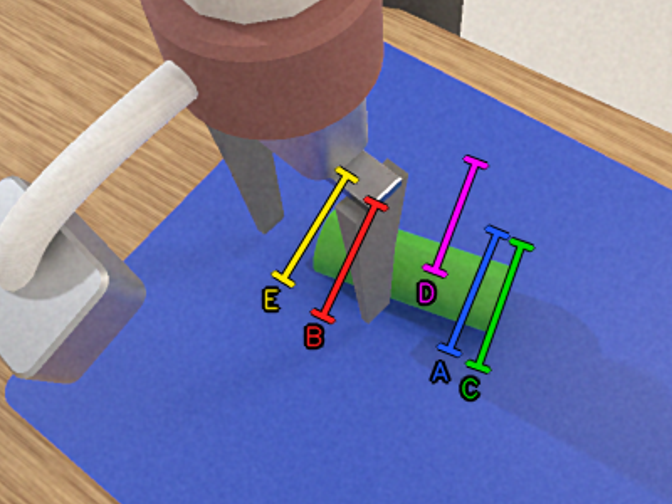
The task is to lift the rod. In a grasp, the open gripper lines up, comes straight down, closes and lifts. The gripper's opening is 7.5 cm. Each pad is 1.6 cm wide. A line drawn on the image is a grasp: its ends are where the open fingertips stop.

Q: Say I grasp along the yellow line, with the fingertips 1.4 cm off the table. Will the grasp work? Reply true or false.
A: false
